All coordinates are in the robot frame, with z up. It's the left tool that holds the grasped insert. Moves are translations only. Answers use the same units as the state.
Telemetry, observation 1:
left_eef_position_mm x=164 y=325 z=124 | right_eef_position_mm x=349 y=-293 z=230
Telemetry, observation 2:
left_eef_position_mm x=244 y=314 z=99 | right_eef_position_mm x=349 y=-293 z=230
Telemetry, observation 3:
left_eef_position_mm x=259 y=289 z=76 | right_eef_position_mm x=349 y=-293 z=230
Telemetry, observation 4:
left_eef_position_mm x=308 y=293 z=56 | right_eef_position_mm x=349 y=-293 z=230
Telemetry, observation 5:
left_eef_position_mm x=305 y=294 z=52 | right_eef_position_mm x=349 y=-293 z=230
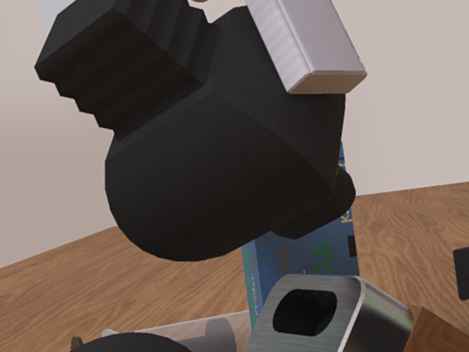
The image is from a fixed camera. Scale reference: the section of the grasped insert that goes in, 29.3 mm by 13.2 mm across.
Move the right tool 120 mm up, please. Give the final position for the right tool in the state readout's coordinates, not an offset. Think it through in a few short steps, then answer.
Now at x=349 y=-293 z=230
Move by x=0 y=0 z=120
x: 349 + 0 = 349
y: -293 + 0 = -293
z: 230 + 120 = 350
Answer: x=349 y=-293 z=350
